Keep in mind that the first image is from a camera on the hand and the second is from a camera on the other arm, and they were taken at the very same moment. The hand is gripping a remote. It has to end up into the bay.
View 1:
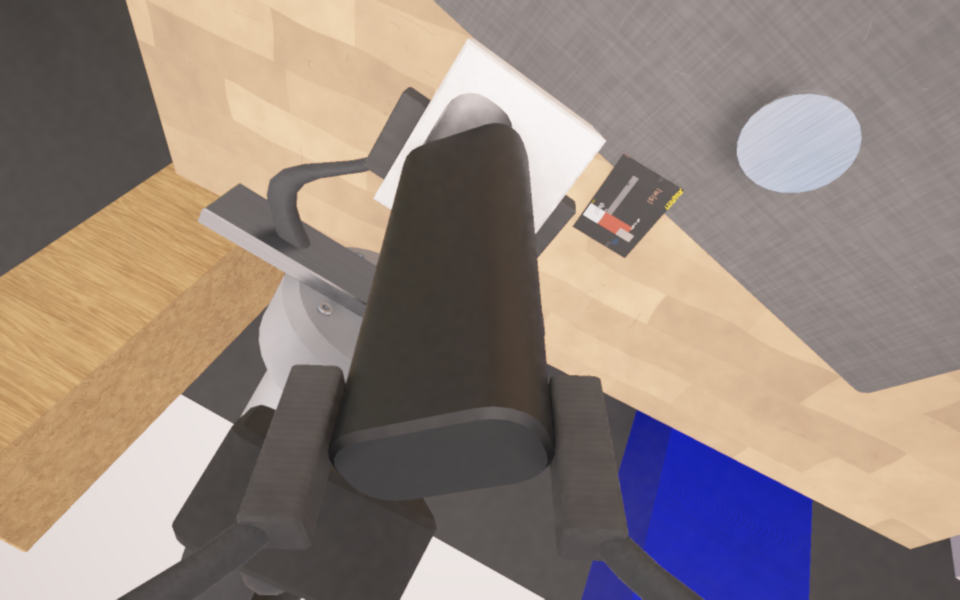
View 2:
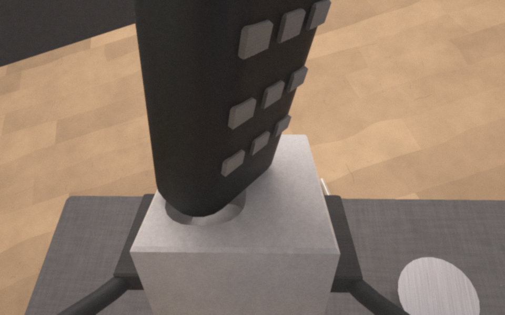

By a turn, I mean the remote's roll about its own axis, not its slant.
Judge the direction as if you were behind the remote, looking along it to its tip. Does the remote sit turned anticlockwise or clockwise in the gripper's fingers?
anticlockwise
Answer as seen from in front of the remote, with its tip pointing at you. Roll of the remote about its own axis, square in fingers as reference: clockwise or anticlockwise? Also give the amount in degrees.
clockwise, 21°
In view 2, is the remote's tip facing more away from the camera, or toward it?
away
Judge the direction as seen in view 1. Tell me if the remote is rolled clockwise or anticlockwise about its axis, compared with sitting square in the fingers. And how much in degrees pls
anticlockwise, 21°
